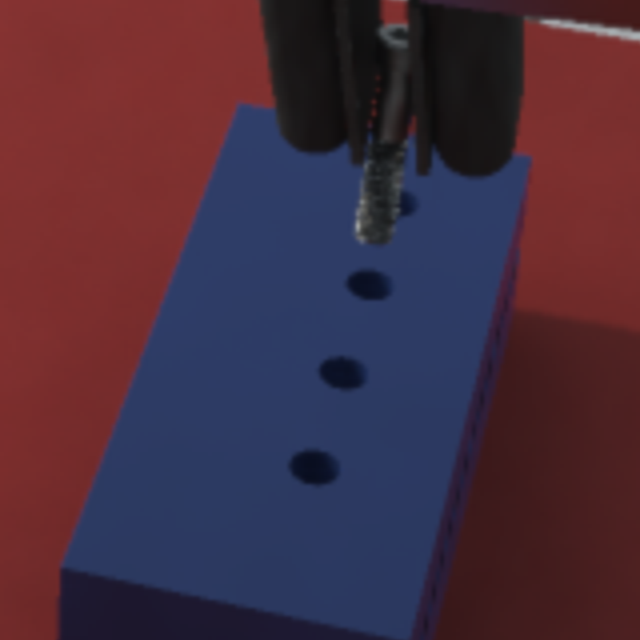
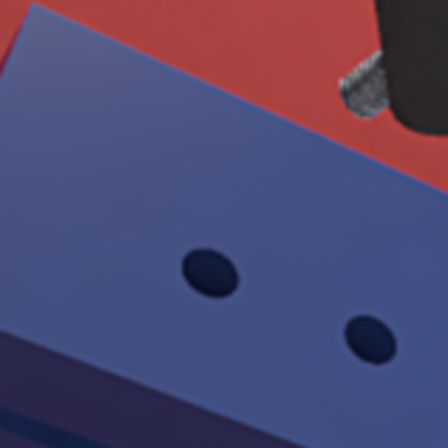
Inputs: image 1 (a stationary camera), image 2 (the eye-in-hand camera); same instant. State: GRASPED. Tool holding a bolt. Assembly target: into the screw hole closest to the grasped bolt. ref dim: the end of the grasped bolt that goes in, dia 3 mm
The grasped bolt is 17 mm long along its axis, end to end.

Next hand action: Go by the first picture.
Swing the bolt's top 3 degrees left and 11 degrees towards the camera, pivoting on its lower end. Move the bolt 2.8 mm left. Then guide it straight in.

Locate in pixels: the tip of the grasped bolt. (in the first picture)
(373, 236)

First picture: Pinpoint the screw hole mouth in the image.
(315, 467)

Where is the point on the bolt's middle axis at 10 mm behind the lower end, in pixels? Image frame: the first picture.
(392, 116)

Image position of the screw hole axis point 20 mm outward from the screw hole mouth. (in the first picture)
(333, 265)

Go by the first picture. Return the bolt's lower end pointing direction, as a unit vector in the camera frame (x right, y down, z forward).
[-0.11, 0.94, 0.32]

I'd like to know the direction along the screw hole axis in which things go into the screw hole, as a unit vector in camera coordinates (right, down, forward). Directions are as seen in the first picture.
[-0.03, 0.87, 0.49]

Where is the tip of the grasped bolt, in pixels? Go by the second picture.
(357, 98)

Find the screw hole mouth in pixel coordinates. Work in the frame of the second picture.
(210, 273)

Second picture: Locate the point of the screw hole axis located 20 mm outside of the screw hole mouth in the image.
(340, 98)

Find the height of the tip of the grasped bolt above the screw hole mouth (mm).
23.3

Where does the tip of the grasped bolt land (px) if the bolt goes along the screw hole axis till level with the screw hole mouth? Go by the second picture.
(202, 305)

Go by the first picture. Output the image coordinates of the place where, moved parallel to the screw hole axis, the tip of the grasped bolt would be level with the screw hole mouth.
(350, 474)
